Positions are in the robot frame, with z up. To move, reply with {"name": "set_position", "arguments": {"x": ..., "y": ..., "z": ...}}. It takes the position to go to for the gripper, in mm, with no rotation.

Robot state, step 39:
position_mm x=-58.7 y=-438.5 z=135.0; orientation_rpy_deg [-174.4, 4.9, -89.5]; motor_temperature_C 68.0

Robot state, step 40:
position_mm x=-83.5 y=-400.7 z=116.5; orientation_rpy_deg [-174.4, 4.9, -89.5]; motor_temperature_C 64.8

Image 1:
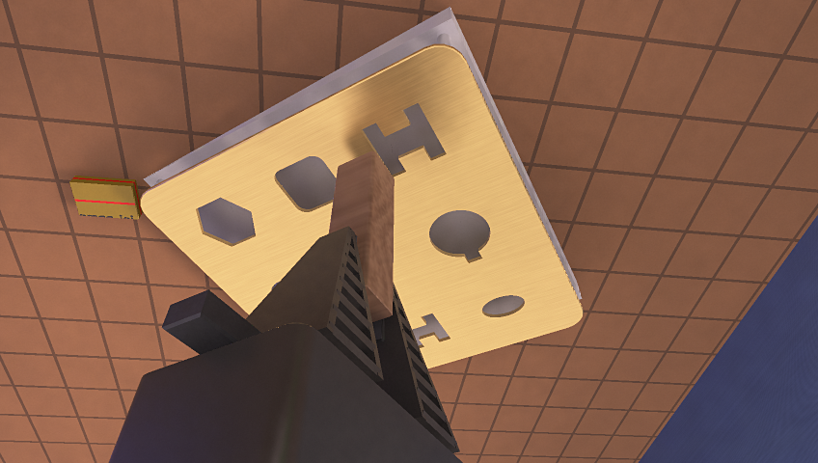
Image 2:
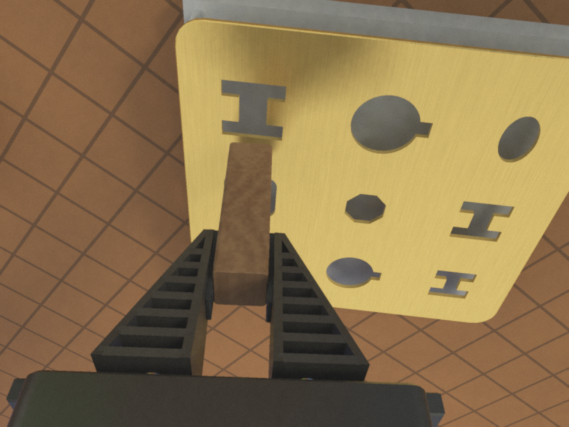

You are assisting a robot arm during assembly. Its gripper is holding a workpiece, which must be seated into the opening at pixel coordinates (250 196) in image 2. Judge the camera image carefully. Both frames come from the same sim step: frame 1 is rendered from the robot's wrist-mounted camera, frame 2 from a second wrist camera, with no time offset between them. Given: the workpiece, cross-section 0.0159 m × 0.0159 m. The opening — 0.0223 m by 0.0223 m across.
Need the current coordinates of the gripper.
x=-83.5 y=-400.7 z=116.5

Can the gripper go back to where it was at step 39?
{"name": "set_position", "arguments": {"x": -58.7, "y": -438.5, "z": 135.0}}

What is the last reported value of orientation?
[-174.4, 4.9, -89.5]
